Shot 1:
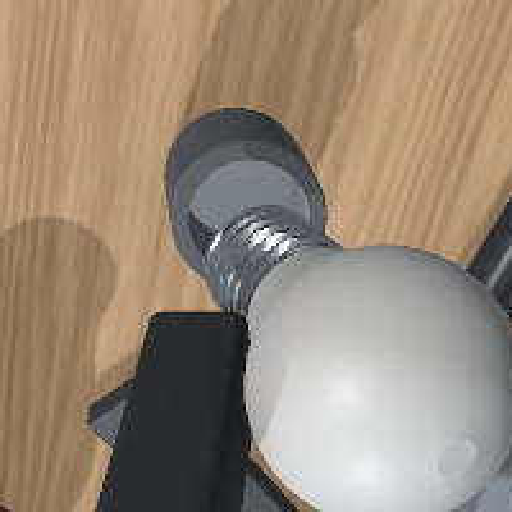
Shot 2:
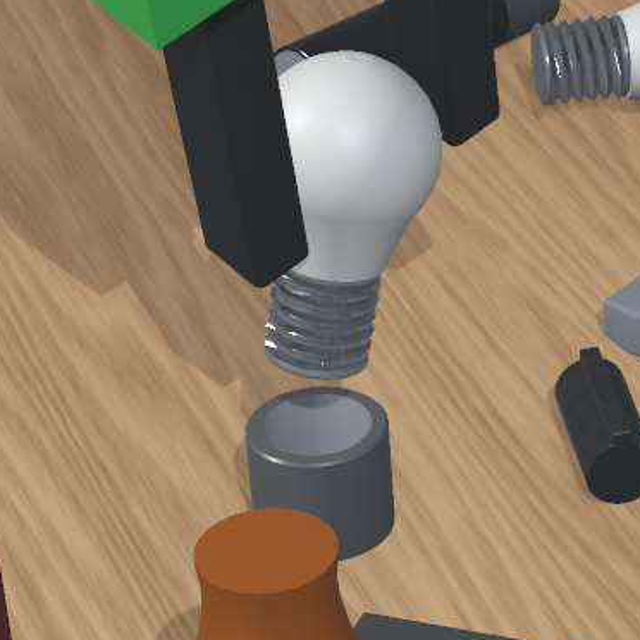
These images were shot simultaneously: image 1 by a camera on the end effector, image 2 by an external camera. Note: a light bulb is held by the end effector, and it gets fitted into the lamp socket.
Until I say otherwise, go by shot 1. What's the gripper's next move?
Tilt the light bulb's rear end 13° to the left and 4° nearer to the camera, pivoting on its leading end. Move the light bulb 1.2 mm nearer to the camera. Then push it straight in.
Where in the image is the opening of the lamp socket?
[250, 220]
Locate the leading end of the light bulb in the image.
[262, 262]
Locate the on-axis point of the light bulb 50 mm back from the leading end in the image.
[455, 457]
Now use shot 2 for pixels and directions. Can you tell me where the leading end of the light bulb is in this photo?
[315, 358]
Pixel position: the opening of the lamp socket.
[316, 424]
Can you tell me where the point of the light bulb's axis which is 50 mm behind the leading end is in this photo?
[358, 59]
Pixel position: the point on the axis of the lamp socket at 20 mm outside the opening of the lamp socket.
[307, 318]
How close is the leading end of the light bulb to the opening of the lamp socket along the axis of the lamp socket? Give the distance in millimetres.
13.1 mm
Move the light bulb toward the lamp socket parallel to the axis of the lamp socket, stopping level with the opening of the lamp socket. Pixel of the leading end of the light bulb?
[321, 427]
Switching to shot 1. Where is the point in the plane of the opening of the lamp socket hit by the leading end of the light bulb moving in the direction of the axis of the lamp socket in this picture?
[251, 228]
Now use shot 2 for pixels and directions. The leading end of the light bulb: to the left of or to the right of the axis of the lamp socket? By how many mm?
Right, 0.7 mm
